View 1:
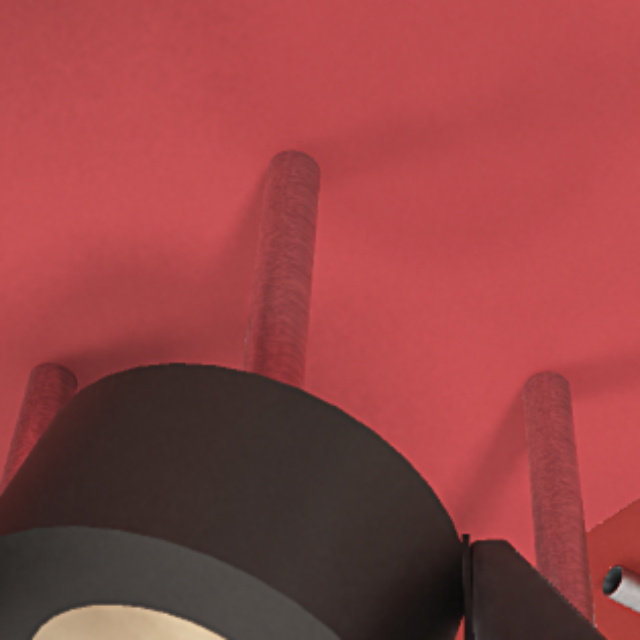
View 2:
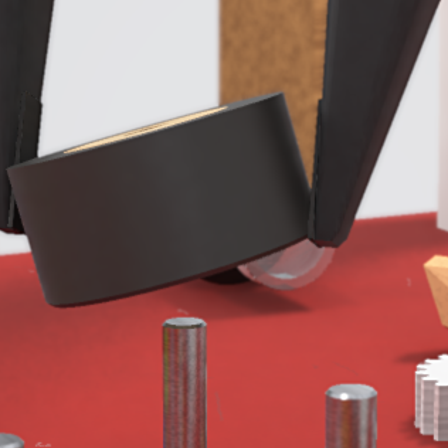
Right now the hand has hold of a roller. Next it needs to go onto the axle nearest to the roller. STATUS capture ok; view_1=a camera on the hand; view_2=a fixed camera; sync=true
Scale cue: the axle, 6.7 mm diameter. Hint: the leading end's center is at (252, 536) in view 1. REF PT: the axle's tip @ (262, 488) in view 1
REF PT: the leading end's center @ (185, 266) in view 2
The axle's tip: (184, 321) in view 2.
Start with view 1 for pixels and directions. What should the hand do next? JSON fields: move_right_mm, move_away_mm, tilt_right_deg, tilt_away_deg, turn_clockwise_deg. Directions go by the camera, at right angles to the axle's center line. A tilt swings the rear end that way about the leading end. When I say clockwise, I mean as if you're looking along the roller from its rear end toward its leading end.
{"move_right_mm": 0.4, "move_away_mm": 1.3, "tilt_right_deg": 16, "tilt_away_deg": -3, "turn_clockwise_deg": 0}
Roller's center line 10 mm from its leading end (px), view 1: (214, 612)
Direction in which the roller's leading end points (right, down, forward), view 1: [0.24, -0.67, 0.70]
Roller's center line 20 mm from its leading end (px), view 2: (148, 138)
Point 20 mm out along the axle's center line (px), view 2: (183, 189)
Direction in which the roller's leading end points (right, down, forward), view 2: [0.26, 0.96, 0.10]
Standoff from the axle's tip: 8.1 mm
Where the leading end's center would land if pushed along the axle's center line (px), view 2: (185, 319)
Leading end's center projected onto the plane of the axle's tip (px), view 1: (258, 478)
